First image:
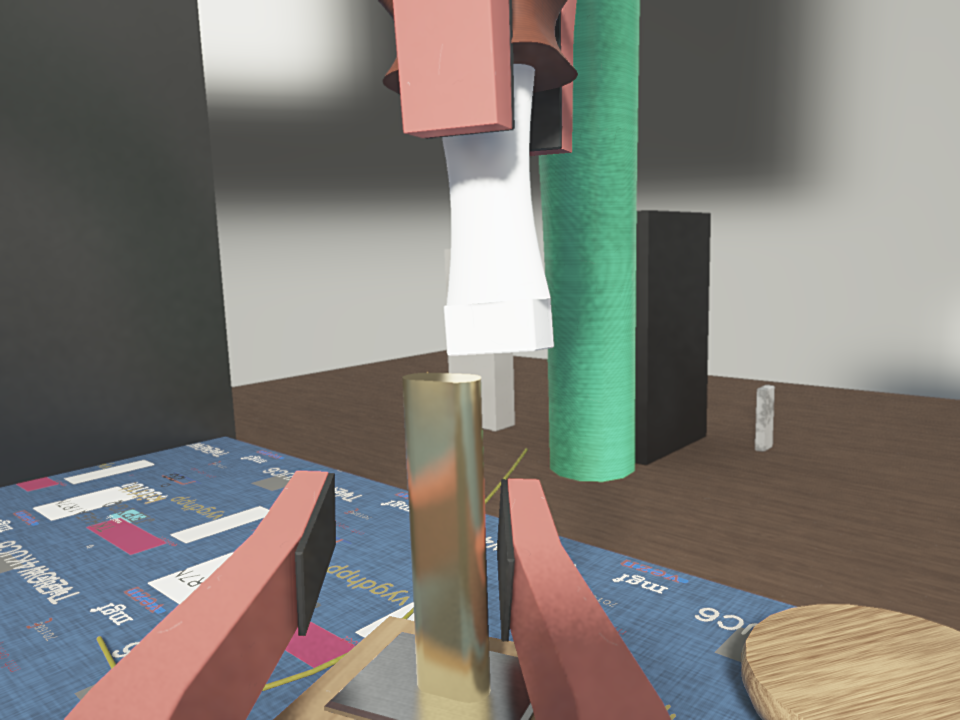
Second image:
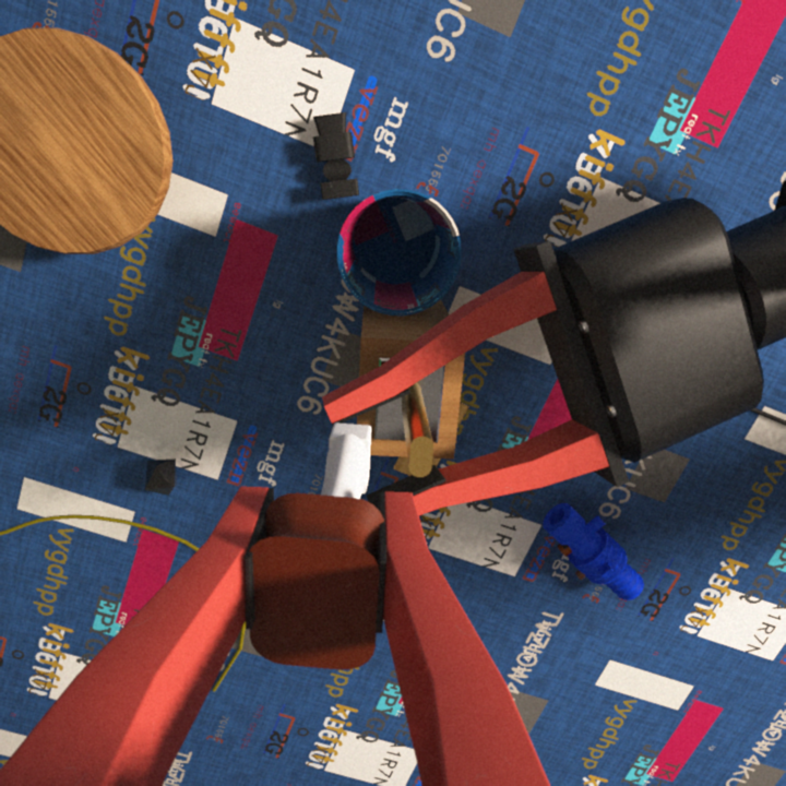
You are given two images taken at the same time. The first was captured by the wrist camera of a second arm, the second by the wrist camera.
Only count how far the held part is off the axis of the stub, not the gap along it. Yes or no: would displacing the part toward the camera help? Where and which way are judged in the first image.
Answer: Yes
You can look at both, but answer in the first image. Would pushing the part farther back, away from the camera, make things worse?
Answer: Yes
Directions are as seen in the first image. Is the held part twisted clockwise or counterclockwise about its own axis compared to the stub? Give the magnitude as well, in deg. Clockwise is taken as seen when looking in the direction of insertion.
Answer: counterclockwise, 0.6°
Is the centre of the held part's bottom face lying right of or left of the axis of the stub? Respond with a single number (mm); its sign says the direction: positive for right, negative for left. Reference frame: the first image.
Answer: 11
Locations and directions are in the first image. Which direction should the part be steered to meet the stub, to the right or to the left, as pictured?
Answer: It should be steered to the left.
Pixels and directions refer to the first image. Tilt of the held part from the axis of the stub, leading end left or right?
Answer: right
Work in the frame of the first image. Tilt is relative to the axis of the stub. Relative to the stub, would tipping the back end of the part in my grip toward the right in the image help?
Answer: Yes
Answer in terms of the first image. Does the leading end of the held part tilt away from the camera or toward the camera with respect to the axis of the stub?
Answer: toward
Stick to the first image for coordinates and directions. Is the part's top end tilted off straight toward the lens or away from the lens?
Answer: Away from the lens, 6.4 degrees.
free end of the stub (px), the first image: (441,377)
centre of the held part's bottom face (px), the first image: (501,351)
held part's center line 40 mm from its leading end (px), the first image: (486,150)
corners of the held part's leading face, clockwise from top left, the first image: (446,356), (471,352), (554,347), (535,350)
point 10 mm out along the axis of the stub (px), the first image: (439,320)
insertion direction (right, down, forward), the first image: [0.03, 0.99, 0.16]
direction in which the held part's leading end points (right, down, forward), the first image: [0.07, 1.00, 0.05]
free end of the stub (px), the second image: (421,456)
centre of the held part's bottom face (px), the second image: (351,450)
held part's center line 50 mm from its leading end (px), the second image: (327,547)
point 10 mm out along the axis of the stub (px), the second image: (423,470)
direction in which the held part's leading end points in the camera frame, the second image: [0.06, -0.39, 0.92]
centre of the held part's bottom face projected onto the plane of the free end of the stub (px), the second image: (351,448)
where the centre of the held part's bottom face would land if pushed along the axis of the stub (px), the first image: (501,358)
